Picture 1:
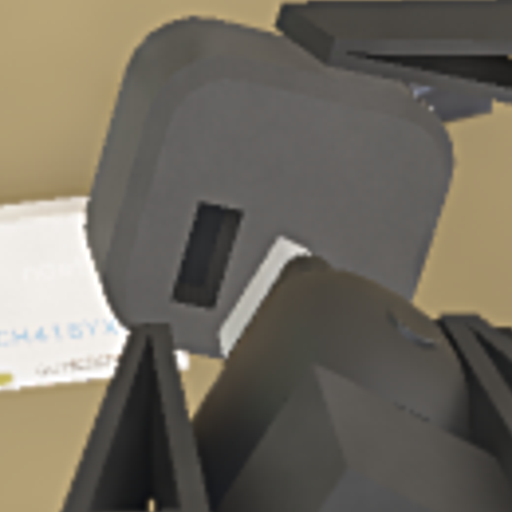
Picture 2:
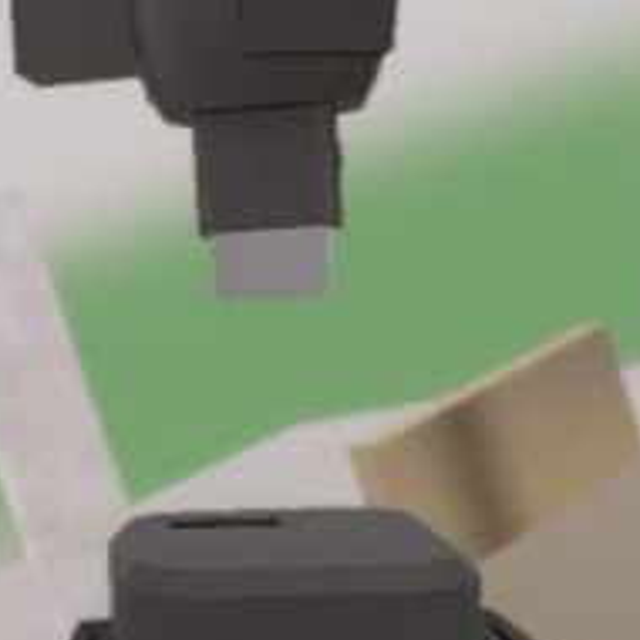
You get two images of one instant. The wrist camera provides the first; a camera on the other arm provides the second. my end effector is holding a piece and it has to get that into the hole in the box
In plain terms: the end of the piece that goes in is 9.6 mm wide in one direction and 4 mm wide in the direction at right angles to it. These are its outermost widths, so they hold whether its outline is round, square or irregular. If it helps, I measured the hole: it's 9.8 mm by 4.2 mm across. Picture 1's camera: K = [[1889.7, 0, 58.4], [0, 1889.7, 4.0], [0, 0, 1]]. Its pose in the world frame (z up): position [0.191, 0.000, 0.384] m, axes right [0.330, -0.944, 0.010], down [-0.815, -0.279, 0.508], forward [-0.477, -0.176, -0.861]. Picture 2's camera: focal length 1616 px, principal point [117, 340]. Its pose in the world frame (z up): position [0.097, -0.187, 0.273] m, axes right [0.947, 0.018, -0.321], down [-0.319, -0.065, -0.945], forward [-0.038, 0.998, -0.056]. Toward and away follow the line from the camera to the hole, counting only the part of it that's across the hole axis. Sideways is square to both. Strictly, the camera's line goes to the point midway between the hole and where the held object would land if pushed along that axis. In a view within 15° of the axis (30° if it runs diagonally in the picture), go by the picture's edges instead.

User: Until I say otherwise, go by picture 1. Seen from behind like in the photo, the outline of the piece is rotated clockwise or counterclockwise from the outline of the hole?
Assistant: clockwise
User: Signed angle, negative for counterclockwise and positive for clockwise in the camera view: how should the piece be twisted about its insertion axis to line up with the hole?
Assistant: -14°
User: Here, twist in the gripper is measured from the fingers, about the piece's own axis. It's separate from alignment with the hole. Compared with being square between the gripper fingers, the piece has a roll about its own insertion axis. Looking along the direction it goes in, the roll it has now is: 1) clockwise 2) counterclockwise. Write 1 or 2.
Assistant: 1
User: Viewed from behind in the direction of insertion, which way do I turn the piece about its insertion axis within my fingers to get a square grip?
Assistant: Anticlockwise
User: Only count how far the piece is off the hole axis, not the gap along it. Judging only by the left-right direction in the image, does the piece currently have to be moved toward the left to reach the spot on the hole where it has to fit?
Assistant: Yes
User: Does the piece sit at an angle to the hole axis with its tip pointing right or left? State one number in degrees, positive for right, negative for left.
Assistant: 5
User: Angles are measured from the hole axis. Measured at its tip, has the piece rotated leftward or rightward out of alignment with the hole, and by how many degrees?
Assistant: Rightward, 5°
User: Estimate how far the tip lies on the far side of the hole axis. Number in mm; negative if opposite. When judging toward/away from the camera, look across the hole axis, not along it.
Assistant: -3
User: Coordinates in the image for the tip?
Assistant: [270, 294]
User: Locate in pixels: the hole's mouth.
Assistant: [206, 256]
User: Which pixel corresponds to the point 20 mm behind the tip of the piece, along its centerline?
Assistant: [306, 409]
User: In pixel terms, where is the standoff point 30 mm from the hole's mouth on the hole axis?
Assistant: [280, 402]
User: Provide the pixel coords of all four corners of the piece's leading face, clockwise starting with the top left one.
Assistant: [279, 237], [320, 259], [261, 351], [220, 330]
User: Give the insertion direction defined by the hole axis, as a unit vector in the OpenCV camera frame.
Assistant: [-0.11, -0.24, 0.97]
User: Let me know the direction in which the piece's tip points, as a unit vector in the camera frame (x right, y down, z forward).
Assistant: [-0.02, -0.25, 0.97]
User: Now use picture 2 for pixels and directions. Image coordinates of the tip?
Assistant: [274, 296]
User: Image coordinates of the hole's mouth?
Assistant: [225, 523]
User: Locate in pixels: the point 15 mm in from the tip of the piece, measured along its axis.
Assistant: [263, 121]
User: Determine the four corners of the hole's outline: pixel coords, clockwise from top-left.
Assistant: [167, 520], [279, 517], [286, 526], [170, 529]
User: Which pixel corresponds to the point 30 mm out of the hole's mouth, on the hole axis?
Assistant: [220, 173]
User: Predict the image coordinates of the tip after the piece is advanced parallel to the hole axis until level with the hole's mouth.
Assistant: [277, 522]
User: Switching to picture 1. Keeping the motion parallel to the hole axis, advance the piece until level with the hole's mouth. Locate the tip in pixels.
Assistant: [223, 211]
